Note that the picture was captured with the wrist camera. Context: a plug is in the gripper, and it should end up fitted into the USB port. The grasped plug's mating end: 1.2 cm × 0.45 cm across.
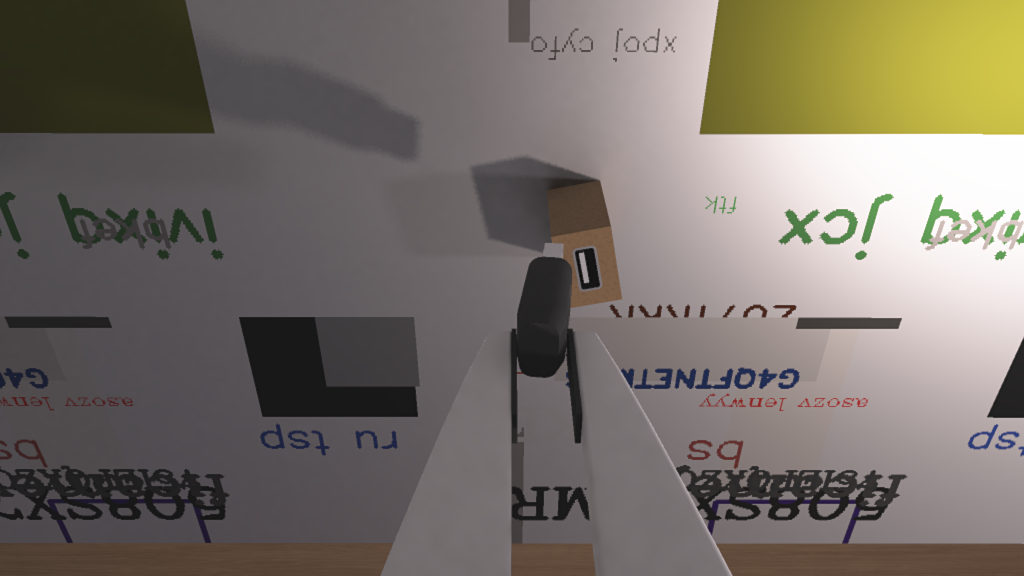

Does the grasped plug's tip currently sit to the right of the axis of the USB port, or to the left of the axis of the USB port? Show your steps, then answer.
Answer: Tip at (553, 265), USB port at (587, 269)
Gap along the axis ≈ 19.1 mm
Pushed straight in, it lands at (550, 228)
Its miss has a component of 32.0 px to the left
Scale that way ≈ 3.77 px/mm
Offset = 32.0 / 3.77 = 8.5 mm
Final answer: Left

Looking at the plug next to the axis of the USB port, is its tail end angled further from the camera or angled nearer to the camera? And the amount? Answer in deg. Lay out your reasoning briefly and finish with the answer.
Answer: Tip at (553, 265)
30 mm back along its center line: (542, 326)
If it were straight, that would be at (560, 340)
The difference has a component of 15.2 px nearer to the camera
At about 3.94 px/mm, that's 15.2 / 3.94 = 3.9 mm
Its tail end leans asin(3.9 / 30) = 7° that way, so its tip points further from the camera
Final answer: 7° nearer

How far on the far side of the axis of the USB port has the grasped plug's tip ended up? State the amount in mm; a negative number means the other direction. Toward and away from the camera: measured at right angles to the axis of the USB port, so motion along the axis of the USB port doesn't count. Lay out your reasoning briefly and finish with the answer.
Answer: Tip at (553, 265), USB port at (587, 269)
Gap along the axis ≈ 19.1 mm
Pushed straight in, it lands at (550, 228)
Its miss has a component of 45.2 px nearer to the camera
Scale that way ≈ 3.26 px/mm
Offset = 45.2 / 3.26 = 13.9 mm
Final answer: -13.9

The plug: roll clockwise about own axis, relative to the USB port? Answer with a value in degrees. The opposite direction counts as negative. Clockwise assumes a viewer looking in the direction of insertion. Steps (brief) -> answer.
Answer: Across its tip, its midline runs from (544, 265) to (562, 266)
Matched to the USB port, that would run from (544, 267) to (562, 264)
So it's rolled about 12° clockwise
Final answer: +12
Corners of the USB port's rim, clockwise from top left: (574, 250), (593, 247), (600, 286), (581, 289)
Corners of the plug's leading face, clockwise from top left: (544, 242), (563, 243), (561, 288), (543, 287)
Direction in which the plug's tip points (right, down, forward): [0.12, -0.44, 0.89]
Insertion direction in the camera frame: [0.00, -0.54, 0.84]
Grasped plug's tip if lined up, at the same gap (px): (594, 308)
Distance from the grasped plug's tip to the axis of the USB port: 16.2 mm
